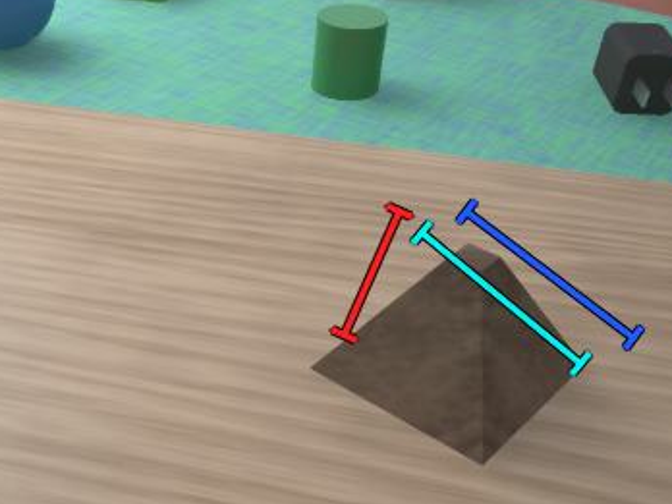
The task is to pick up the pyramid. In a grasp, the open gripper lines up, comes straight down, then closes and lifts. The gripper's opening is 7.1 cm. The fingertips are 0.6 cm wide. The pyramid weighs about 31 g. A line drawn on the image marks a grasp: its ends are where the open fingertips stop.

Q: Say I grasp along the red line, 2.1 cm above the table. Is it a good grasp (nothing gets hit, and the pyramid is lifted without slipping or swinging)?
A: No.
